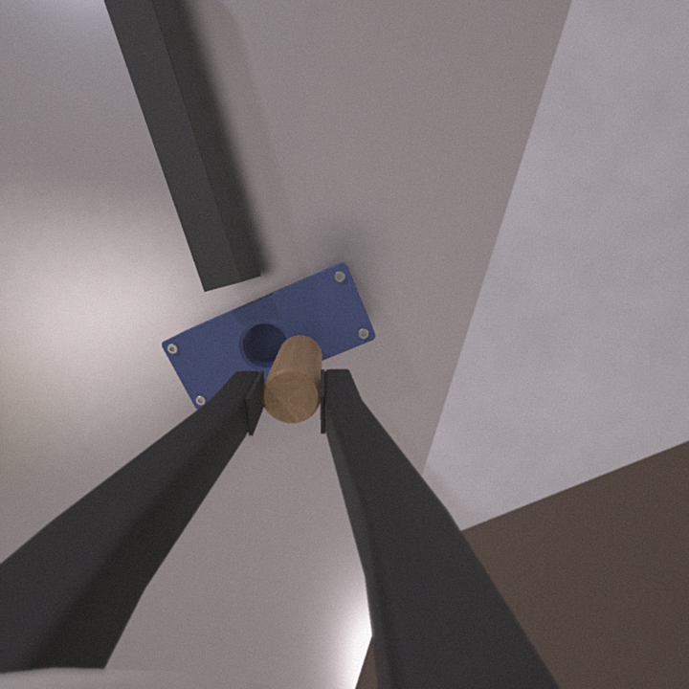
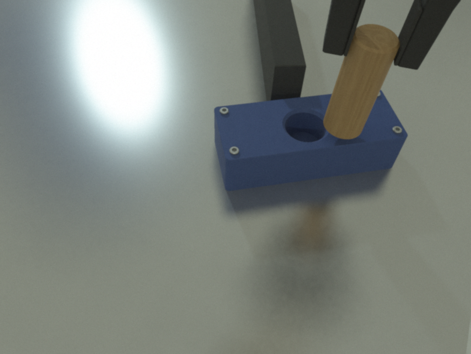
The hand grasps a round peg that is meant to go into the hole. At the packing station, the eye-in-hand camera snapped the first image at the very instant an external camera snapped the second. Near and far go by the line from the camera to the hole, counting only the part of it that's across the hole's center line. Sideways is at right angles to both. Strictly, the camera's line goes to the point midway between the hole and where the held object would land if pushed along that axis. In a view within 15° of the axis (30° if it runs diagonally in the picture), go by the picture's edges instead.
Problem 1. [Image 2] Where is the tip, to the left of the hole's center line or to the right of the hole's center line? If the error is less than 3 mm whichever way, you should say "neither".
Right
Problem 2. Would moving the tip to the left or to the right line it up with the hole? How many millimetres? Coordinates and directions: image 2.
Left, 19.6 mm
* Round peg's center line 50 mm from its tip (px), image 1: (292, 390)
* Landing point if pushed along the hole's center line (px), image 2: (339, 134)
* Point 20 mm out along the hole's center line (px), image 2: (311, 98)
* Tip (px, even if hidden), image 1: (300, 355)
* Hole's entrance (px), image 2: (306, 124)
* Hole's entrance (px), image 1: (264, 346)
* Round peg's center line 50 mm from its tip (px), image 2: (371, 50)
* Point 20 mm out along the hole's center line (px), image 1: (256, 356)
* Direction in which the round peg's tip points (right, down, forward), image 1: [-0.03, -0.24, 0.97]
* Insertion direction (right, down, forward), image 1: [0.01, -0.24, 0.97]
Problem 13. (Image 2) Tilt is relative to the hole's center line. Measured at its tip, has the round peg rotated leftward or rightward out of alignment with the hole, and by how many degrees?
Leftward, 3°
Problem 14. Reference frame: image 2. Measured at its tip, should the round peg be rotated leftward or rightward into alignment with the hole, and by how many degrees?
Rightward, 3°
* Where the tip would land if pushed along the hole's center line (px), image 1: (302, 352)
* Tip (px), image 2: (342, 125)
